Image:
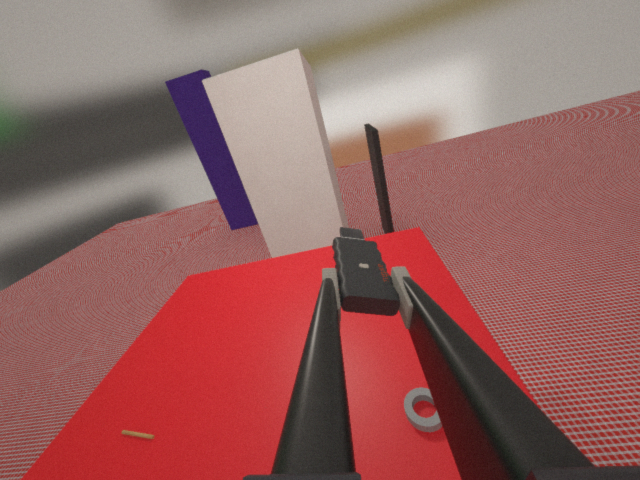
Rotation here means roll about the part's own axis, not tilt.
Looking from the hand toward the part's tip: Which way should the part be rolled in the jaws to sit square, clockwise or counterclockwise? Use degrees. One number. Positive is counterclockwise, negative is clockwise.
9
